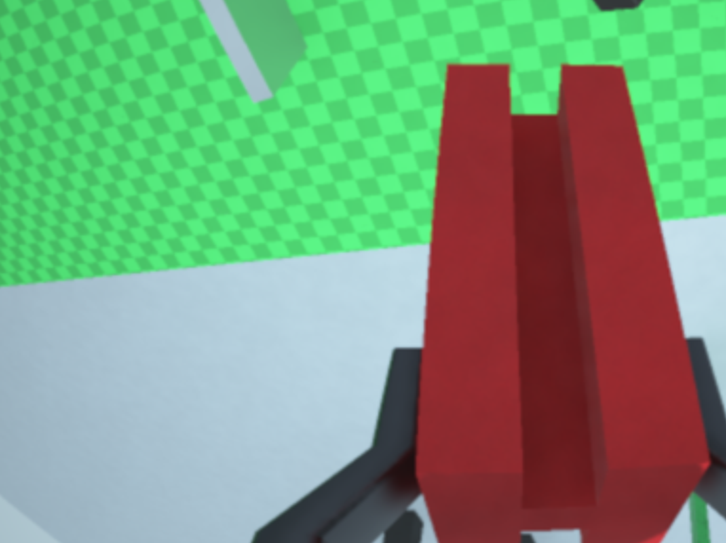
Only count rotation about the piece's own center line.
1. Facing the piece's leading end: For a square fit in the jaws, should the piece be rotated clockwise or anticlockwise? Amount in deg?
Clockwise, 4°
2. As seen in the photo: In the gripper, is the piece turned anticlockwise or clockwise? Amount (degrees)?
Clockwise, 4°
